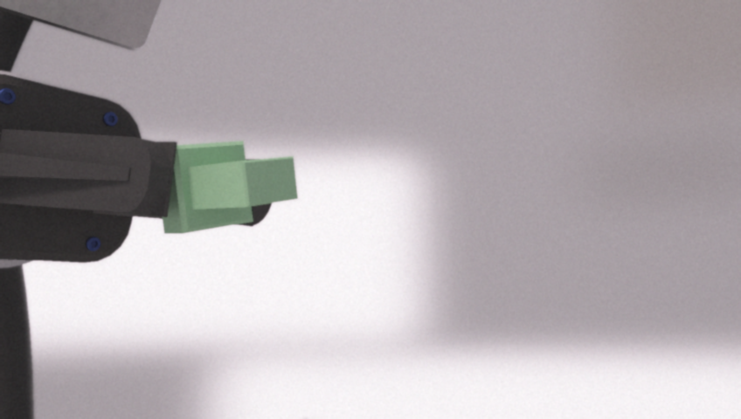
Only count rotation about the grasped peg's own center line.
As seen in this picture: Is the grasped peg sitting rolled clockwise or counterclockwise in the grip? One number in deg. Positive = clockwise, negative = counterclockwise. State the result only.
-13
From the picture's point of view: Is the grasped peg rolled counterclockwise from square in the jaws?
Yes
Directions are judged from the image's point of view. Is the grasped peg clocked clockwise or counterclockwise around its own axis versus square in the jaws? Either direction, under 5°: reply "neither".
Counterclockwise
